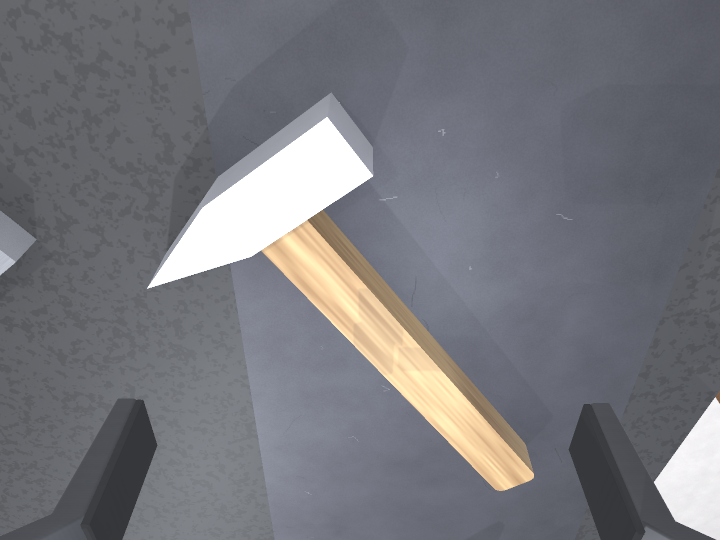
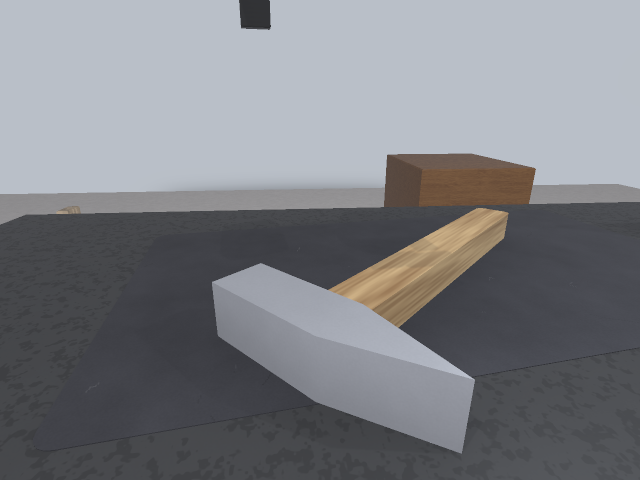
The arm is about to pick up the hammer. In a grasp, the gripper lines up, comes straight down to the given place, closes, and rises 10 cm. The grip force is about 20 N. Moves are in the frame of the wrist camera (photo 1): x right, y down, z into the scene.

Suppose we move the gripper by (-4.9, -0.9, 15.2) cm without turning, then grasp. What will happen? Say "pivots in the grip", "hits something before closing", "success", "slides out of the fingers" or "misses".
hits something before closing
